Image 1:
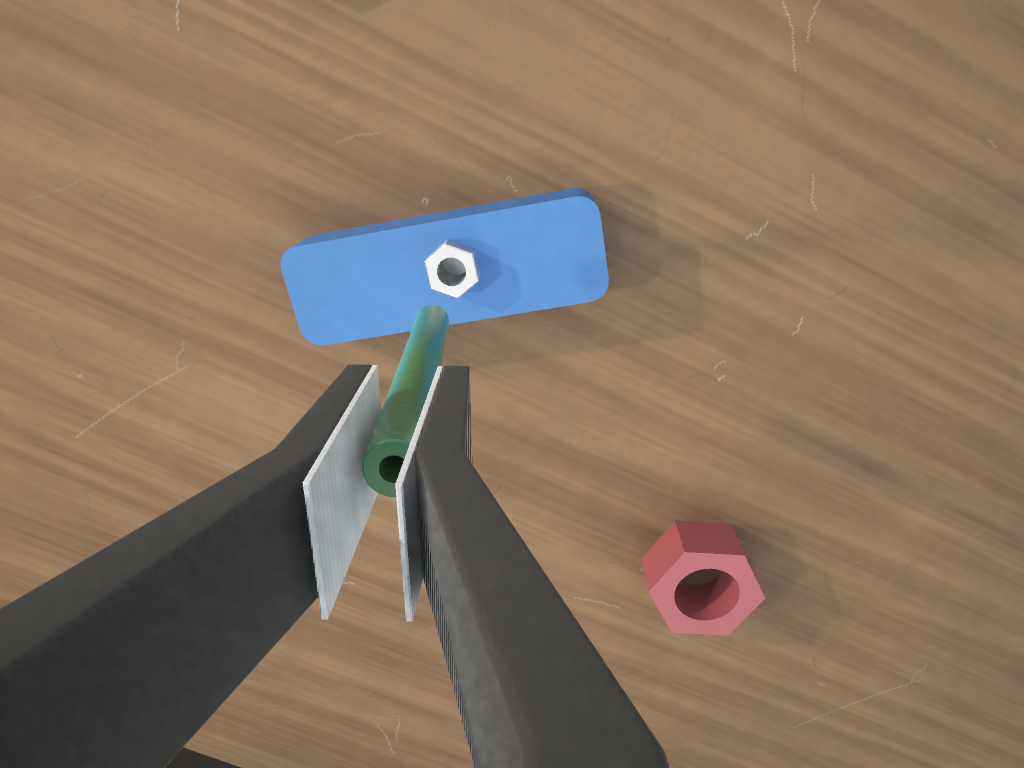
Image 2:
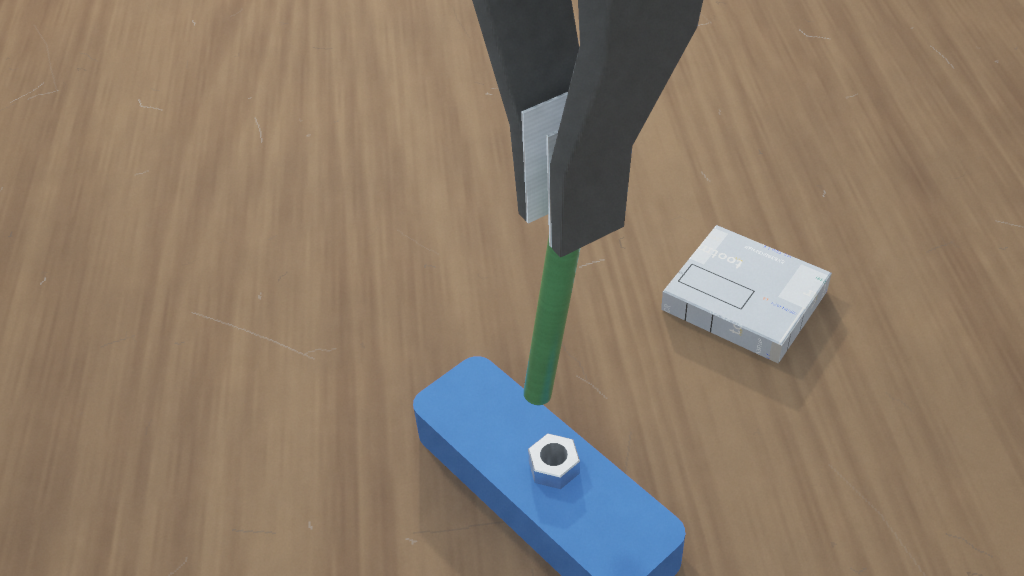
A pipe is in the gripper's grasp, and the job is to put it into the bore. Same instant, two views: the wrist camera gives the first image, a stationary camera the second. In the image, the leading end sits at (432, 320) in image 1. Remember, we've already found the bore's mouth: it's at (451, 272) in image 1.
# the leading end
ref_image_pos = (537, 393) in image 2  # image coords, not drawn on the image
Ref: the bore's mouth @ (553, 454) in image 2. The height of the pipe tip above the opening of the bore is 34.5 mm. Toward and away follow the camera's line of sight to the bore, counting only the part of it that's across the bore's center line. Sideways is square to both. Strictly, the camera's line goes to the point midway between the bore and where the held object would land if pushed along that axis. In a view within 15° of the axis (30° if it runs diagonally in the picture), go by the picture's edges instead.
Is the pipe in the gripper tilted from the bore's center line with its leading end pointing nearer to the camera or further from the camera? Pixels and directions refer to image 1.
further

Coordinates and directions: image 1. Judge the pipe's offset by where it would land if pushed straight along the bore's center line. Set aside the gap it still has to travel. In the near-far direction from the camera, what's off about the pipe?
It's too far from the camera.

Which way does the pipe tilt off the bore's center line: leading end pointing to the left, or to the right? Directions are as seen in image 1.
left

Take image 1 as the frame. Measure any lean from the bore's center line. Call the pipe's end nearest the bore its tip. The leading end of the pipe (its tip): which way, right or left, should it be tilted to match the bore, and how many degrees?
Right, 2°
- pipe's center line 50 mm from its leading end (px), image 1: (418, 375)
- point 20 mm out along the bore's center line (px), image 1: (443, 289)
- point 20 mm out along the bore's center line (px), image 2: (552, 417)
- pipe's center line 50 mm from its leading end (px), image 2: (557, 283)
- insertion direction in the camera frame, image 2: [0.05, 0.68, 0.73]
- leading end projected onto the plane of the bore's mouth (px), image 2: (540, 458)
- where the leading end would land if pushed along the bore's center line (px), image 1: (448, 286)
